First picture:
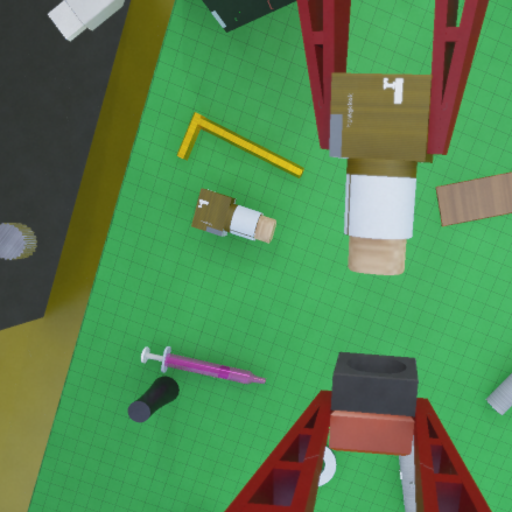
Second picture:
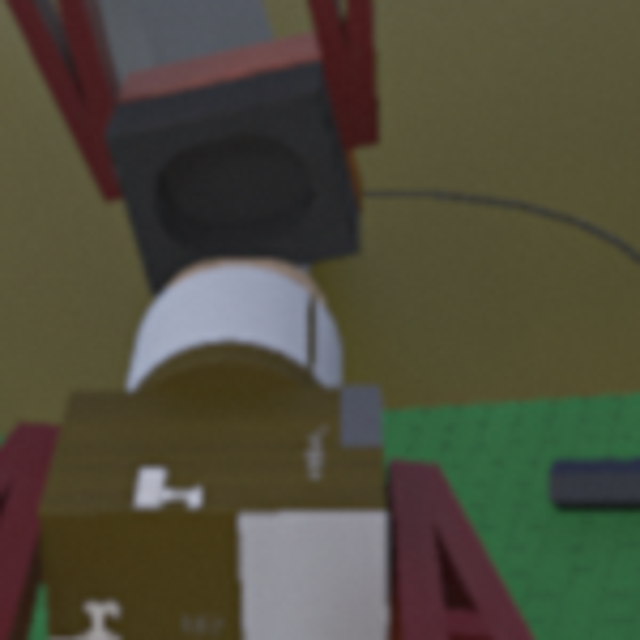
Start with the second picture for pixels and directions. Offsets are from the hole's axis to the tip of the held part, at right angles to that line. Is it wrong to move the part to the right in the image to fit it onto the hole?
Yes
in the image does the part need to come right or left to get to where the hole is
left
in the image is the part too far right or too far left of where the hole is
too far right
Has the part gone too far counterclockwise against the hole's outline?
No
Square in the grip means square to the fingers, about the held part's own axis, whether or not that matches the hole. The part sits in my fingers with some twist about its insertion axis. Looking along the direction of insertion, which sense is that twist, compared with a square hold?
Counterclockwise
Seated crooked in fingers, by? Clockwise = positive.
-7.5°
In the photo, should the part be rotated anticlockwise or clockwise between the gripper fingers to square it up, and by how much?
It should be rotated 7.5° clockwise between the fingers.
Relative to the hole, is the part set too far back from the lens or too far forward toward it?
Too far back from the lens, 1.4 mm.
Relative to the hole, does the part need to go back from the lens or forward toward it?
Forward toward the lens, 1.4 mm.
